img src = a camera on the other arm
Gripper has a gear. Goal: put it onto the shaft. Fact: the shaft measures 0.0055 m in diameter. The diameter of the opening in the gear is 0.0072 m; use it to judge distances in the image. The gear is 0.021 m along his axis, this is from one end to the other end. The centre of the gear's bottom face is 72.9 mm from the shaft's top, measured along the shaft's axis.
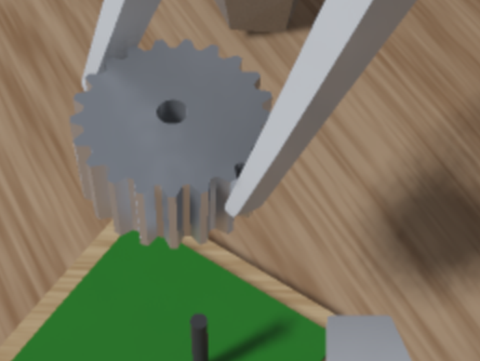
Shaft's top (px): (198, 320)
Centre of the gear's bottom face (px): (174, 166)
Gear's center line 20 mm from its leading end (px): (172, 114)
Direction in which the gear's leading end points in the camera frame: [-0.06, 0.50, 0.86]
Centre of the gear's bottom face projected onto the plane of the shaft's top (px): (183, 306)
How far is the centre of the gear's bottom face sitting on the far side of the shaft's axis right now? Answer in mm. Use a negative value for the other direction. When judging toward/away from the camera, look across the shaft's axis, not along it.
+5.2
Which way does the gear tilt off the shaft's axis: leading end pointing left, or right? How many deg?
Left, 1.0°
